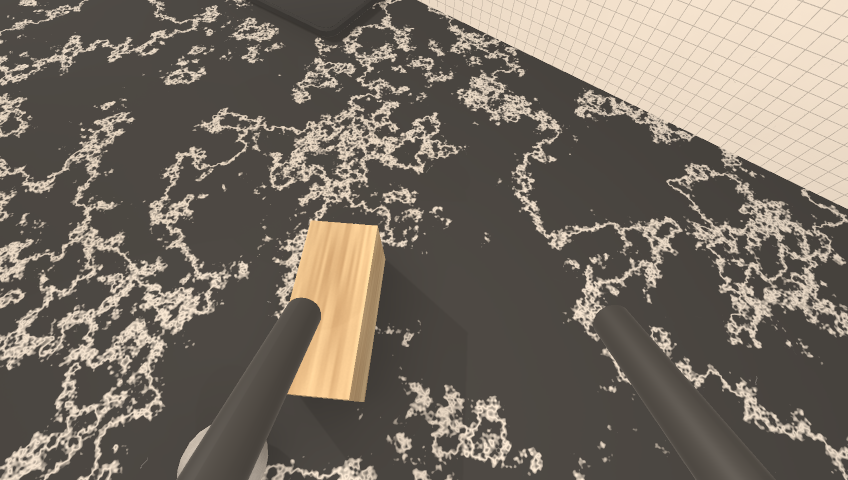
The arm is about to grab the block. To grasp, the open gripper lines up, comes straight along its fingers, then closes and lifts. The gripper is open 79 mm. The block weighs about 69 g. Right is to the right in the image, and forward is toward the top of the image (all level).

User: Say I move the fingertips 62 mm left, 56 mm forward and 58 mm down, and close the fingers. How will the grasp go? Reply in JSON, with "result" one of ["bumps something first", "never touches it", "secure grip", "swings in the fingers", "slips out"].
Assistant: {"result": "secure grip"}

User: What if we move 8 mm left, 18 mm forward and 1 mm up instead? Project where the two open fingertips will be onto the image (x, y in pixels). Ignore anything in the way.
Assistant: (303, 252) and (557, 258)

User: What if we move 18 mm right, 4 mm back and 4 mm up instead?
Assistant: (381, 322) and (665, 329)
